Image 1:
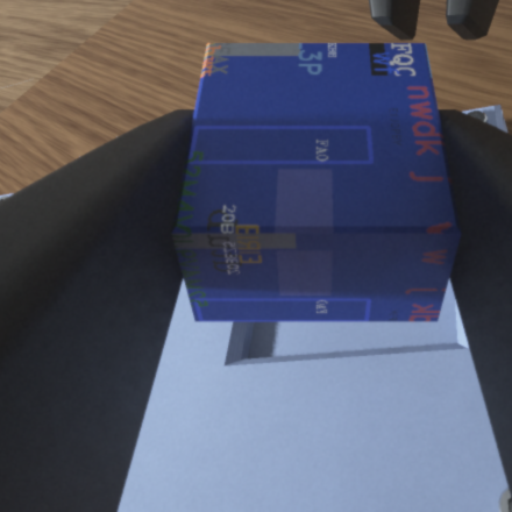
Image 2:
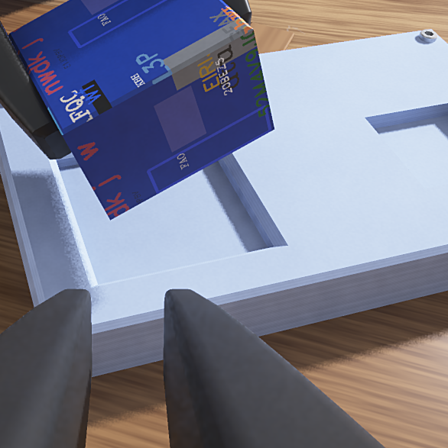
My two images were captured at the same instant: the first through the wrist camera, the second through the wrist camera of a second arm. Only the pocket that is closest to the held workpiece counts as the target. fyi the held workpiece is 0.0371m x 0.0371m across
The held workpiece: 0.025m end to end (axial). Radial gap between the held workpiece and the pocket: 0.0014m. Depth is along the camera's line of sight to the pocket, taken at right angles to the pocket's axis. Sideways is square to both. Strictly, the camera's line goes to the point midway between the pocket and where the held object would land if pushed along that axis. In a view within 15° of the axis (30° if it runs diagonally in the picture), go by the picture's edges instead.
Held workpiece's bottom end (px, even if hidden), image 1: (316, 220)
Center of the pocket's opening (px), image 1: (347, 246)
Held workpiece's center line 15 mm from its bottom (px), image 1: (316, 166)
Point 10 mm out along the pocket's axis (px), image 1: (329, 215)
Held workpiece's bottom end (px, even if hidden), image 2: (156, 125)
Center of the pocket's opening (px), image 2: (159, 194)
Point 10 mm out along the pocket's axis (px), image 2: (162, 162)
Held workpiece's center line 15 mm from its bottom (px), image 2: (134, 72)
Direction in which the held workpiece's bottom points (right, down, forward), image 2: [0.32, 0.57, 0.76]
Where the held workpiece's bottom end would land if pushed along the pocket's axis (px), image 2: (152, 179)
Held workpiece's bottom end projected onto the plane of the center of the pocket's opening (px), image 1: (345, 270)

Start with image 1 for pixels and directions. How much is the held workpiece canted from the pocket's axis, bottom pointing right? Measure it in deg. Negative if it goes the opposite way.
-17

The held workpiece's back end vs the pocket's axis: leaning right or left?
Right

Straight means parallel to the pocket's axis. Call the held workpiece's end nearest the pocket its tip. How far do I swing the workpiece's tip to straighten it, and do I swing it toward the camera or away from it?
12°, toward the camera

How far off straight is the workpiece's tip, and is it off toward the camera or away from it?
12°, away from the camera

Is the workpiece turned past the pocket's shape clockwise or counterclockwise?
counterclockwise

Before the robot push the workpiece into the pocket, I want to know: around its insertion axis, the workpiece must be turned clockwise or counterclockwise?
Clockwise

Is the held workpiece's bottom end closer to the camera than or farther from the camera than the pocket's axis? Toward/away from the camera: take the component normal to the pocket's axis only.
Closer

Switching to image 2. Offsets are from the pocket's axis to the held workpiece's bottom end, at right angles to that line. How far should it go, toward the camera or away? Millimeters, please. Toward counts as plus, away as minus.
+5 mm

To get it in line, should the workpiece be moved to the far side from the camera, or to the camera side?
To the camera side, 5 mm.
